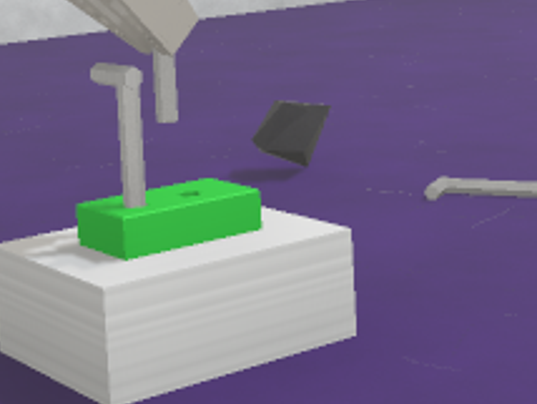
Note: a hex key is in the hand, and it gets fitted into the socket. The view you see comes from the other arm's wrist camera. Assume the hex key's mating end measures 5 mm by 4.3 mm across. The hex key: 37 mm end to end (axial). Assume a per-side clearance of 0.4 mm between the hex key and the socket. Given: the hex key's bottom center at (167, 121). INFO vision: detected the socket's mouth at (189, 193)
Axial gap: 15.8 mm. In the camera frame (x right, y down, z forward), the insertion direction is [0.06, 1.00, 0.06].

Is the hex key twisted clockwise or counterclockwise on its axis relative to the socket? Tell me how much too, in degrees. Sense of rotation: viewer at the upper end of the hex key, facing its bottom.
Can't tell exactly from this view: somewhere between 37° clockwise and 17° counterclockwise. A closer look or another angle would help.
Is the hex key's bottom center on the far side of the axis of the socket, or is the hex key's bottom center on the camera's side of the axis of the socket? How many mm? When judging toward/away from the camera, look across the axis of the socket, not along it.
Can't tell exactly from this view: probably between 0 mm and 11 mm to the far side. A closer look or another angle would help.
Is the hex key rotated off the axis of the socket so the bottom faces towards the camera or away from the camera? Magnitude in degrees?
0°
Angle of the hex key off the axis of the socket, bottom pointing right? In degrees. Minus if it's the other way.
0
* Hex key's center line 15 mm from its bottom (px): (163, 57)
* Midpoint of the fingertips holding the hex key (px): (169, 36)
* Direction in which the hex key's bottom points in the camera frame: [0.06, 1.00, 0.06]
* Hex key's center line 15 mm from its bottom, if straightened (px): (163, 57)
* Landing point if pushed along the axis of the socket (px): (171, 189)
